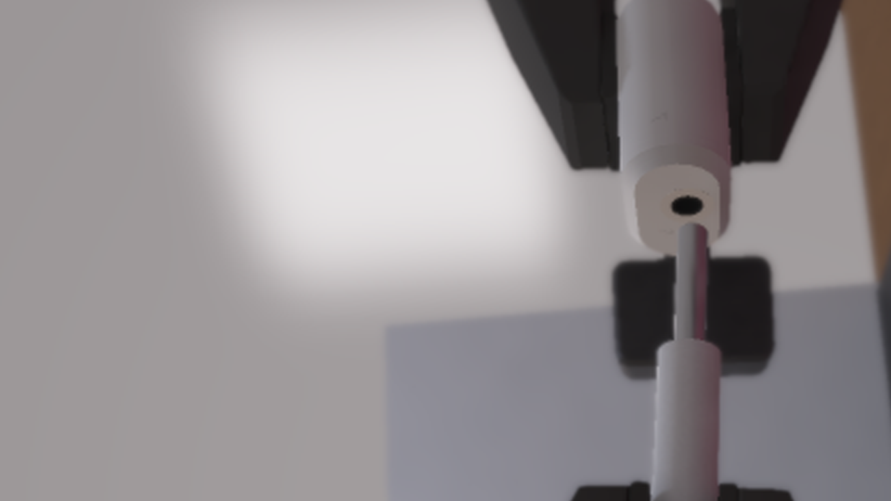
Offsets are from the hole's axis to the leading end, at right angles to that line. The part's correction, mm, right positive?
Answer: -1 mm

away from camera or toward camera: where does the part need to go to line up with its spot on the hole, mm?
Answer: away from camera, 7 mm

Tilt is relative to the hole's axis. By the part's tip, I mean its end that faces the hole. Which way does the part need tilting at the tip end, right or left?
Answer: Left

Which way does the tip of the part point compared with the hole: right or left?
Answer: Right

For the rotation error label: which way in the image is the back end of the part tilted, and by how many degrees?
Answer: Left, 4°

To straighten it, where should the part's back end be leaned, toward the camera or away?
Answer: It should be leaned away from the camera.

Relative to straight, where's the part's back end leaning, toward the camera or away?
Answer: It's leaning toward the camera.
